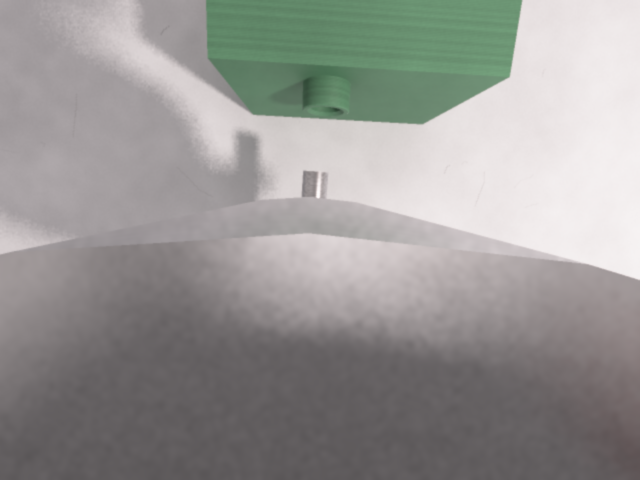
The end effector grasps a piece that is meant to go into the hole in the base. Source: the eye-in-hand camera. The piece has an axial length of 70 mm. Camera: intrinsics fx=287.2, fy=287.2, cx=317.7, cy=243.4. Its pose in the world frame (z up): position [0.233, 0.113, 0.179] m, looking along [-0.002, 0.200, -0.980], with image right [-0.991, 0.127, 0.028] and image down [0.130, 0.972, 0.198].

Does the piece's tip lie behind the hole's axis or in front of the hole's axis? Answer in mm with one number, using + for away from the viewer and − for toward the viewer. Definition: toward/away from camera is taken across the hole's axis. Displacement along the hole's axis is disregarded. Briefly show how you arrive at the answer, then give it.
Tip at (315, 171), hole at (325, 111)
Gap along the axis ≈ 23.0 mm
Pushed straight in, it lands at (318, 112)
Its miss has a component of 1.2 px away from the viewer
Scale that way ≈ 0.64 px/mm
Offset = 1.2 / 0.64 = 1.9 mm
Answer: 1.9
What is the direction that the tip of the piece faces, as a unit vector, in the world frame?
[-0.20, -0.98, 0.02]
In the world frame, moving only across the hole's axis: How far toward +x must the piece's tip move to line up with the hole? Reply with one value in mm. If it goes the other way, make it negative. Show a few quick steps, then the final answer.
Move to the right ≈ 2.8 mm, along [-0.98, 0.17, 0.03]
Move away from the viewer ≈ -1.9 mm, along [-0.03, 0.01, -1.00]
x: 2.8 × -0.98 + -1.9 × -0.03 = -2.7 mm
Answer: -2.7
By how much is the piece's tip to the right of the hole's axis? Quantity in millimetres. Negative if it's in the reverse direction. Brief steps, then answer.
Tip at (315, 171), hole at (325, 111)
Gap along the axis ≈ 23.0 mm
Pushed straight in, it lands at (318, 112)
Its miss has a component of 7.1 px to the left
Scale that way ≈ 2.52 px/mm
Offset = 7.1 / 2.52 = 2.8 mm
Answer: -2.8
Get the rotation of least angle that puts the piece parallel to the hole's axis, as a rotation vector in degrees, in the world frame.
[1, 0, 2]
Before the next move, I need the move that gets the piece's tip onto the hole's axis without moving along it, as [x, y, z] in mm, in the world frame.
[-2.7, 0.5, 2.0]
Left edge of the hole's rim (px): (310, 111)
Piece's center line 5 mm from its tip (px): (314, 184)
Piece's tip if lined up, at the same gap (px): (322, 171)
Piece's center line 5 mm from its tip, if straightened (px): (315, 184)
